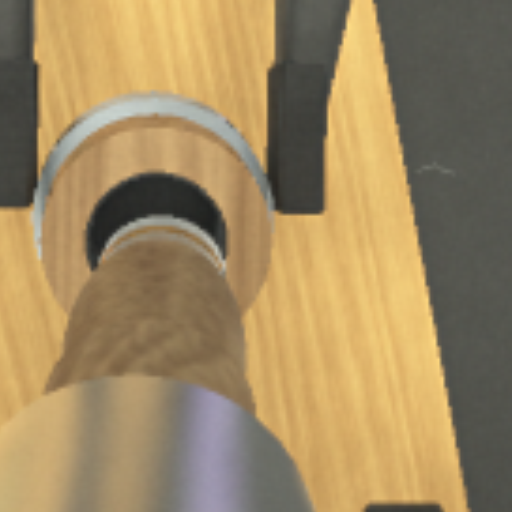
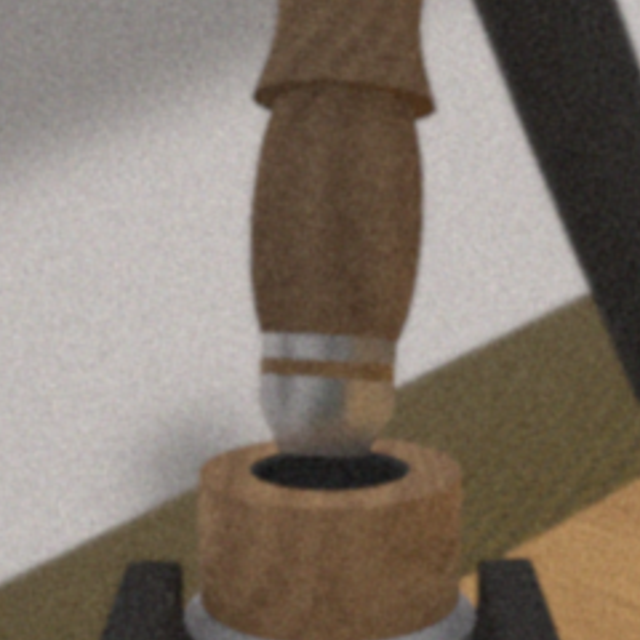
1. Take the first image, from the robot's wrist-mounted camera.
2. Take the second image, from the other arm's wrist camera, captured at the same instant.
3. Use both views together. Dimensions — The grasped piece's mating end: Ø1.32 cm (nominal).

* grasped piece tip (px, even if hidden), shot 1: [163, 257]
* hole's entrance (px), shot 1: [156, 242]
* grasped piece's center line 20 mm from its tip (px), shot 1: [155, 342]
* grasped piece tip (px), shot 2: [322, 453]
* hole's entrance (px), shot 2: [330, 468]
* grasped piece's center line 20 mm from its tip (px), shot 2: [335, 247]
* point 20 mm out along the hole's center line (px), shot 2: [329, 258]
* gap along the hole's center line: 1.0 mm
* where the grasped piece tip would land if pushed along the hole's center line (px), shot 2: [322, 464]
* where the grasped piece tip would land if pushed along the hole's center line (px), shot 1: [162, 255]

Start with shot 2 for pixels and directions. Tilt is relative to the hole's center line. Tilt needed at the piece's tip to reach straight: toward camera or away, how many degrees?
Away, 11°

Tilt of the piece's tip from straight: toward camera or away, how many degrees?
Toward, 11°

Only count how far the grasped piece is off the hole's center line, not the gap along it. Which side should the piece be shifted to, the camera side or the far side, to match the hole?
The camera side, 1.4 mm.

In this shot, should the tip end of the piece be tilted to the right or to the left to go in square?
It should be tilted to the right.

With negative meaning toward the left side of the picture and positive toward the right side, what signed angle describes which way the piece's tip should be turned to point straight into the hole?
+4°

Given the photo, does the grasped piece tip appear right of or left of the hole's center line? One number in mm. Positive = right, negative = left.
-0.7

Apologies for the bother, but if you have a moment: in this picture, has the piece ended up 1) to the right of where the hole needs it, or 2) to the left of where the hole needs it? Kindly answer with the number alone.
2

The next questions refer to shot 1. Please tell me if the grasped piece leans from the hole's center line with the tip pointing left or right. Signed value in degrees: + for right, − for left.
4

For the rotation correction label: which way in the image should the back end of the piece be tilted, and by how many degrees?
Right, 4°
